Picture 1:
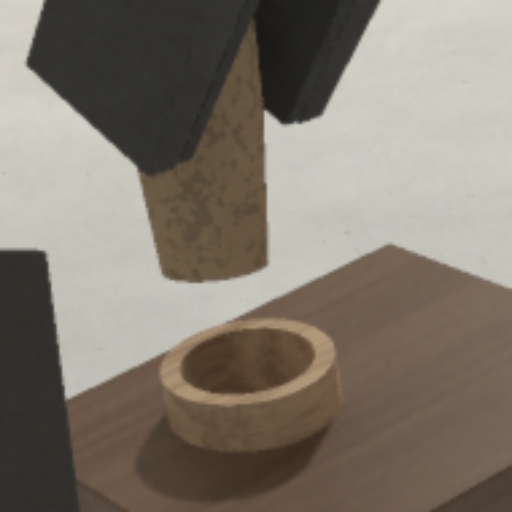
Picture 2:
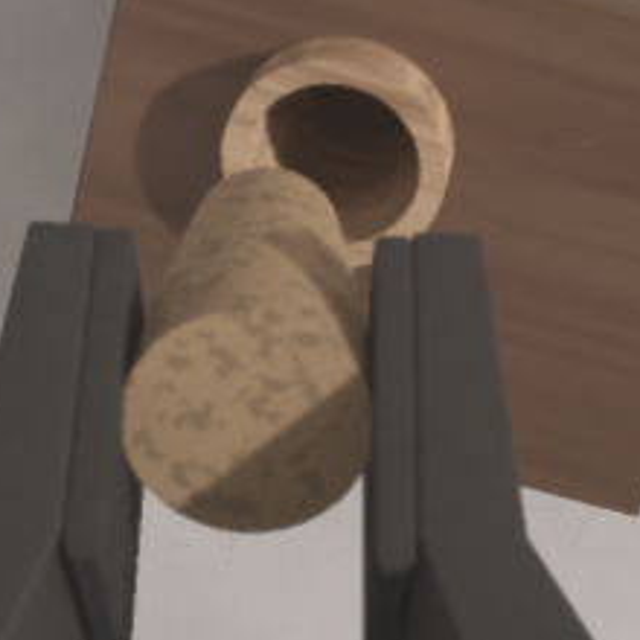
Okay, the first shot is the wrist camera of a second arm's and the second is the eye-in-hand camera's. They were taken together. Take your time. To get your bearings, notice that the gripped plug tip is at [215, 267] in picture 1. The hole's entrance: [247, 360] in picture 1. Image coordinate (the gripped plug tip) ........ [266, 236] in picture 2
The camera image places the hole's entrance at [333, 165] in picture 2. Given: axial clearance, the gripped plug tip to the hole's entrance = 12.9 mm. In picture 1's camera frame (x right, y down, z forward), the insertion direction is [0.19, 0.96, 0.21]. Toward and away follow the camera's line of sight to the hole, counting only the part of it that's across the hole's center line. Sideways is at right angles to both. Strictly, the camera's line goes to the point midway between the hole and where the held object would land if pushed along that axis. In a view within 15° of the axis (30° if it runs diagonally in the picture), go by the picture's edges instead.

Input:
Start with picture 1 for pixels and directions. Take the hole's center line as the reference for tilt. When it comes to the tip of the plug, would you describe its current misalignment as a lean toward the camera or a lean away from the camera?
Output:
Toward
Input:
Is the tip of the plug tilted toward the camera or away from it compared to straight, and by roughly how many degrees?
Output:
Toward the camera, 10.3°
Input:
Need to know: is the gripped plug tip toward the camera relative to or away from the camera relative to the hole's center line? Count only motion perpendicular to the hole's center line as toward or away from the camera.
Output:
toward
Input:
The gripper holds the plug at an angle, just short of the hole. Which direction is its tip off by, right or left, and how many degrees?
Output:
Left, 2.5 degrees
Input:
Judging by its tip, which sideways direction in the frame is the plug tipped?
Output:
Left
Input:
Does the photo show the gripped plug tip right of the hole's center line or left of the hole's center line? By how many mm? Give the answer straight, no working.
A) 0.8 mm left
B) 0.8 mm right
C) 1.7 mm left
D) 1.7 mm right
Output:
C
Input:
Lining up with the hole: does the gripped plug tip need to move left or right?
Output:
right
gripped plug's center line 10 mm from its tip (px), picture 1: [202, 176]
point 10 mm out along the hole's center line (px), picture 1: [232, 277]
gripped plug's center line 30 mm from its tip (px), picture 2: [248, 407]
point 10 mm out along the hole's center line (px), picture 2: [313, 215]
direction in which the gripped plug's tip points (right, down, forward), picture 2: [0.00, -0.17, 0.99]
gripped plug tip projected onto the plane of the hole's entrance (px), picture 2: [295, 170]
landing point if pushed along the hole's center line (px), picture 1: [234, 375]
